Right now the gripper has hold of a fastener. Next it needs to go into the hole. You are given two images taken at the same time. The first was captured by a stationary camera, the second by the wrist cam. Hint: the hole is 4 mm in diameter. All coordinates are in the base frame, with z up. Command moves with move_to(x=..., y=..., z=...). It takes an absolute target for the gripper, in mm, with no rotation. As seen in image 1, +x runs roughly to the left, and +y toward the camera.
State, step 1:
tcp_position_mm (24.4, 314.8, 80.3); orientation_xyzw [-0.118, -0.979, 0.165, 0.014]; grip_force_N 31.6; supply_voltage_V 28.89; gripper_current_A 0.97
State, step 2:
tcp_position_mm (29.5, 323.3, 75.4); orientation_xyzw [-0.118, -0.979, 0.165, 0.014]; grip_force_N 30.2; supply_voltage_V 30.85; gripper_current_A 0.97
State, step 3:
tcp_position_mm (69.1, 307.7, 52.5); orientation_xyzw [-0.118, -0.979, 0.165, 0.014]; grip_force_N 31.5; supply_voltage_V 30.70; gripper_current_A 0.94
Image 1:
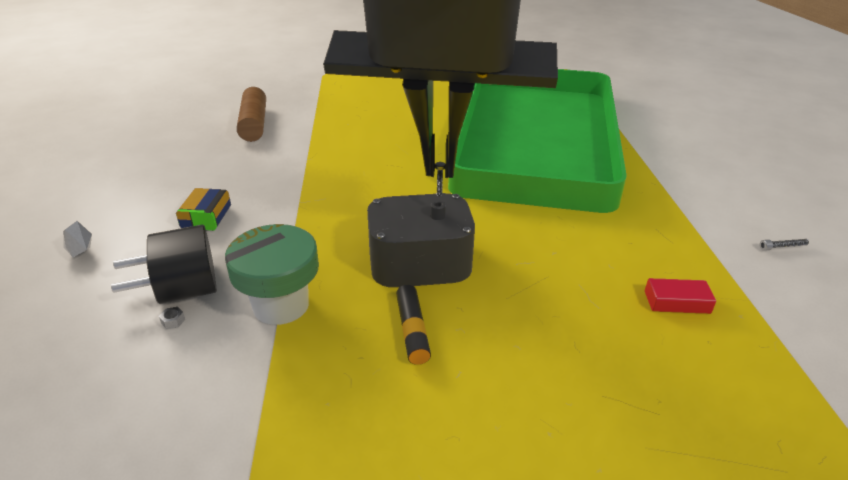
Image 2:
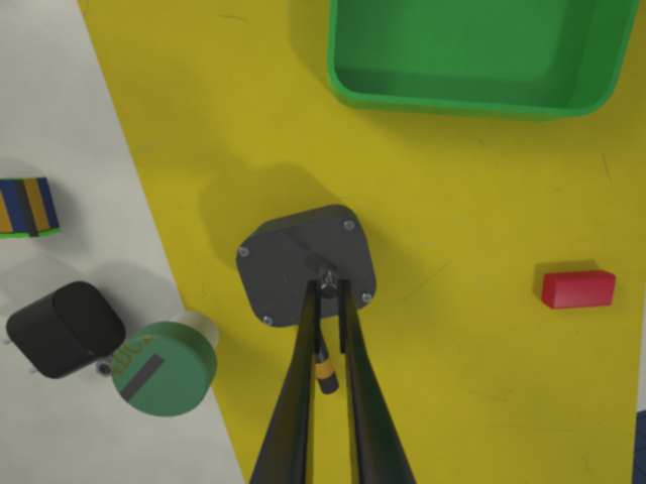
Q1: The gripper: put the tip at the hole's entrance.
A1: move_to(x=70.1, y=310.4, z=48.8)
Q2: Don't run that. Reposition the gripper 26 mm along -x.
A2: move_to(x=43.1, y=307.7, z=52.5)
